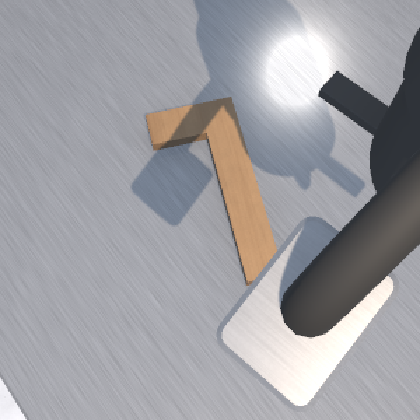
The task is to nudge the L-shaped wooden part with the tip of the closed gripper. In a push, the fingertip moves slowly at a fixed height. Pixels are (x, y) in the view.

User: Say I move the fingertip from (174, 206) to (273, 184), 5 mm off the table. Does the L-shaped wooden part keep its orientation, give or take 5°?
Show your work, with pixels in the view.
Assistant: In the view, it goes mostly right.
The center of mass is at (223, 172).
The push's line passes below the center of mass.
Pushing right, below the center of mass, turns it counterclockwise.
Answer: No.
